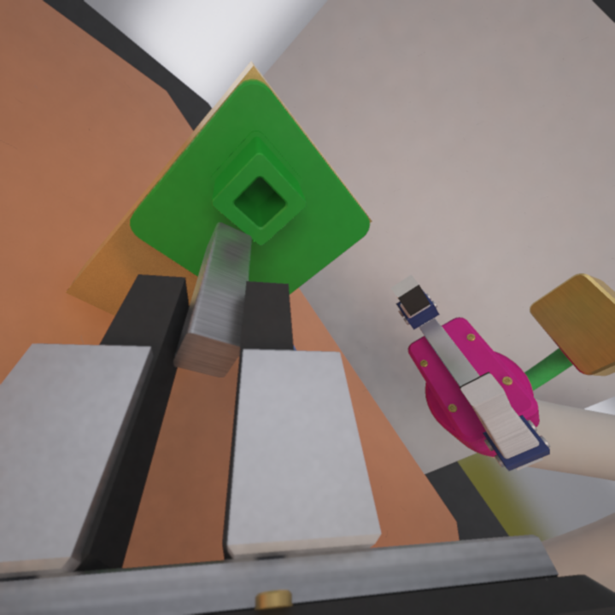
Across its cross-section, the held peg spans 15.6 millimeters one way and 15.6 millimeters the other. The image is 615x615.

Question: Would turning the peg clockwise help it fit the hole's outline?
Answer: Yes.
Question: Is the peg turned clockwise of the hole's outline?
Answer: No.
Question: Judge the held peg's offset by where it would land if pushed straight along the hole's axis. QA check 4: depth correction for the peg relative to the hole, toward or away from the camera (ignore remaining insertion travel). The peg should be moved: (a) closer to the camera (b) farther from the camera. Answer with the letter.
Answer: a
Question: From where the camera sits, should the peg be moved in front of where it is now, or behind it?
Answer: in front
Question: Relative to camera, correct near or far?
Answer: Near
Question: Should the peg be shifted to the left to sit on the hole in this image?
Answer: No
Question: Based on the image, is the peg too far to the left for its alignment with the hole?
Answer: Yes
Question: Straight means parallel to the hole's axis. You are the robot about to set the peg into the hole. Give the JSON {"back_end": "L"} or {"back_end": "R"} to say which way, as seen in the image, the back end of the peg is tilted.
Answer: {"back_end": "L"}
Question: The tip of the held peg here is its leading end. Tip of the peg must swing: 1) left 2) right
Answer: 1
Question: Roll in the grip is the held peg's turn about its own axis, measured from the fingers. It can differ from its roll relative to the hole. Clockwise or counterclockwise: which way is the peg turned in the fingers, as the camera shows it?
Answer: clockwise
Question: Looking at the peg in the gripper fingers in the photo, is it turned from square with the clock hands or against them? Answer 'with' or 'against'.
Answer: with
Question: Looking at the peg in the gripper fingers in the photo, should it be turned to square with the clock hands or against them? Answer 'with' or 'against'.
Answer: against
